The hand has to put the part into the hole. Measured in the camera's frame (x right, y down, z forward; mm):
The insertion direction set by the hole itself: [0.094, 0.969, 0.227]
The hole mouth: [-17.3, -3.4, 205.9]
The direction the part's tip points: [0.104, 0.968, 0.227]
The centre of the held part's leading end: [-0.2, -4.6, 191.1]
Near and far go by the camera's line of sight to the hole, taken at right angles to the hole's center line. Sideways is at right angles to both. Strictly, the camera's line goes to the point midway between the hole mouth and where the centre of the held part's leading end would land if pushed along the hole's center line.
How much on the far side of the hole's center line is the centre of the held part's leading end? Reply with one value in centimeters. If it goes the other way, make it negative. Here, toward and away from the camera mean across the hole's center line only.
-1.52
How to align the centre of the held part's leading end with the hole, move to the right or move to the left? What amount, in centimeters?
1.65 cm left
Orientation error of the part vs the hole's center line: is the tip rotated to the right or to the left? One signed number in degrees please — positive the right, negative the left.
1
